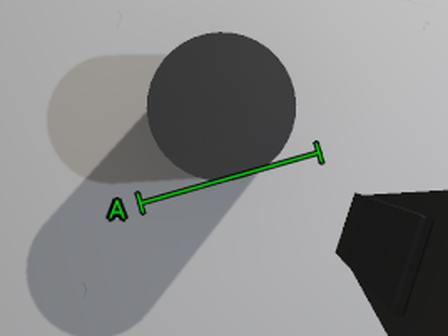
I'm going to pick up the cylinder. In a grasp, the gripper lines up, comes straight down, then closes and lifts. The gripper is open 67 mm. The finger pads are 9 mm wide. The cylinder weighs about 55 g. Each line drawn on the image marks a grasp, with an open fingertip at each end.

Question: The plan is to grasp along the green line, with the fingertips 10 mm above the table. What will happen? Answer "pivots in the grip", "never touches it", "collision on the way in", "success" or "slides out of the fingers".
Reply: slides out of the fingers
